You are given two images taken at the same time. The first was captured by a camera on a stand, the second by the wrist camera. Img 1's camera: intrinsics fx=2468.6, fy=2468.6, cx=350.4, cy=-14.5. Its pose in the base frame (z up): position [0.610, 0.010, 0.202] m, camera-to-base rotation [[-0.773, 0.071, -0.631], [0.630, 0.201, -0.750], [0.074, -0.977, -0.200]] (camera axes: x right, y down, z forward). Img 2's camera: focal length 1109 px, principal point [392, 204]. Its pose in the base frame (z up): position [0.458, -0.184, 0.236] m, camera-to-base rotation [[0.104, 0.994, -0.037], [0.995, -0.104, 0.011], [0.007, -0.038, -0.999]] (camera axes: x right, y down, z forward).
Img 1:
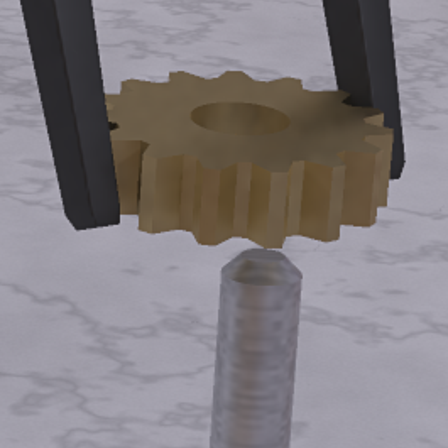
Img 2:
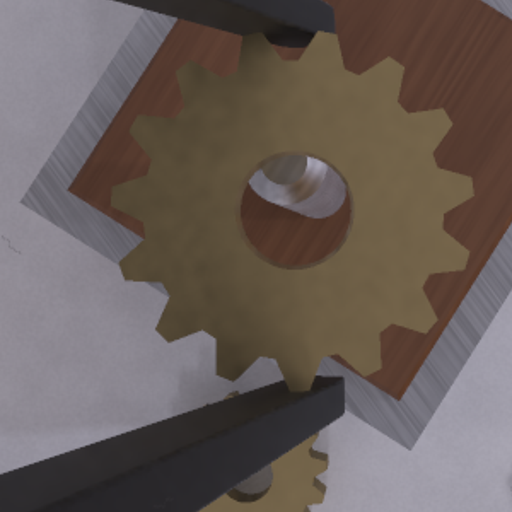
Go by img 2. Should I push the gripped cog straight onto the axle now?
No. Swing the gripped cog's back end 3.7 deg left, pivoting on its leading end. Shift the gripped cog 2.0 mm left and 5.4 mm up in the image. Then guide it straight on.

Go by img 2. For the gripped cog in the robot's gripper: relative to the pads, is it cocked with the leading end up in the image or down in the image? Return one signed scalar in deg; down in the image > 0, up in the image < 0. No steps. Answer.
0.0
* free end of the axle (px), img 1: [262, 255]
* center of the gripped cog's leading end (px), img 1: [234, 190]
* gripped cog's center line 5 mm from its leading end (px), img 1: [238, 146]
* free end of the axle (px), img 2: [283, 161]
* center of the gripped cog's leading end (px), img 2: [296, 210]
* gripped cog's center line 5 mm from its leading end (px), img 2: [295, 210]
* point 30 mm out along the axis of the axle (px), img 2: [249, 132]
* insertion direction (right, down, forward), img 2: [-0.01, 0.04, 1.00]
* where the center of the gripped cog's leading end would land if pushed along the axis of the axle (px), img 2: [302, 212]
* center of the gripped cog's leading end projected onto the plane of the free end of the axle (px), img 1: [229, 266]

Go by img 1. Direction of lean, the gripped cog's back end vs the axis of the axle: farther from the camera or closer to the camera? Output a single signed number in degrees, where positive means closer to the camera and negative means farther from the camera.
+4.1

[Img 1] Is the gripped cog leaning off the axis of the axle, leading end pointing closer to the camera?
no
